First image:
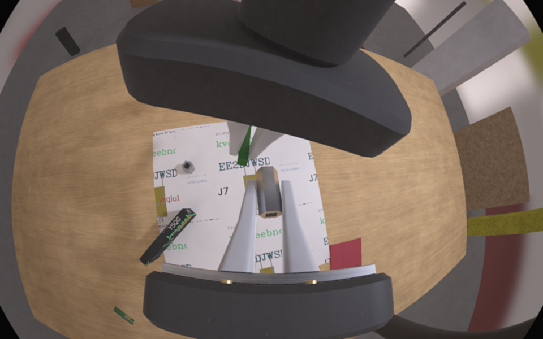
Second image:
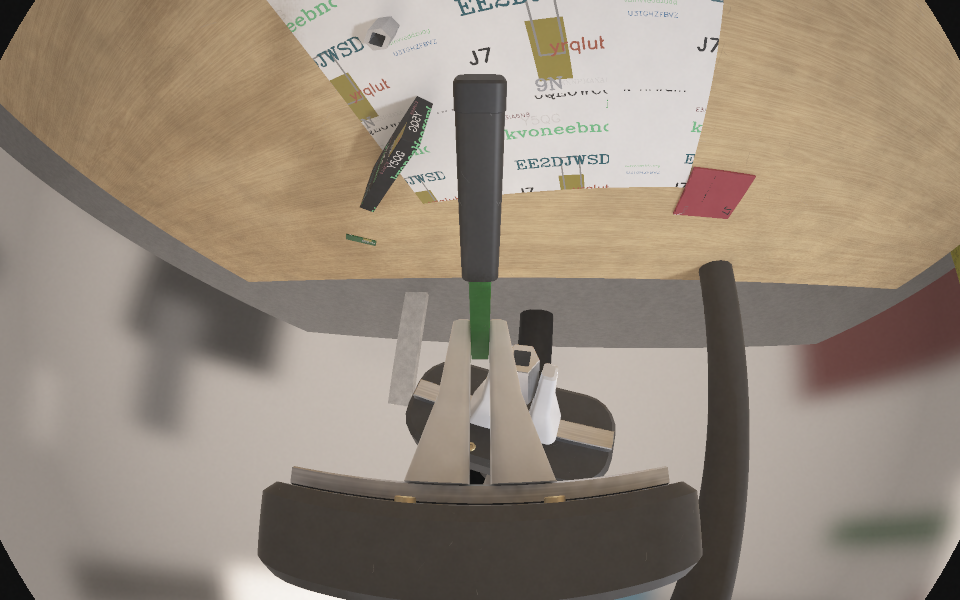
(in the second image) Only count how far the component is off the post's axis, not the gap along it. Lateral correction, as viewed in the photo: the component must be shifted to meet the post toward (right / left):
Left

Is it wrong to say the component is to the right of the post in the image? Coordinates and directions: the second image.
No

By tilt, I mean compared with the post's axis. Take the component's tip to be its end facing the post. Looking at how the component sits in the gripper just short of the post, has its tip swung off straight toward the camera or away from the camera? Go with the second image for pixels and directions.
Its tip has swung 3° toward the camera.

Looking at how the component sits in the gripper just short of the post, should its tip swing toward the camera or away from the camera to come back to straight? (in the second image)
Its tip should swing 3° away from the camera.

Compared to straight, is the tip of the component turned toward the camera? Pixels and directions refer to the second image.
Yes

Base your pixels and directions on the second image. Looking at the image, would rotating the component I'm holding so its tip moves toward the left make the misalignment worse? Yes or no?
Yes

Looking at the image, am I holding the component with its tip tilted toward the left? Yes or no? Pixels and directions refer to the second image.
Yes

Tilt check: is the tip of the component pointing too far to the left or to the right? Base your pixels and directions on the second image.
left
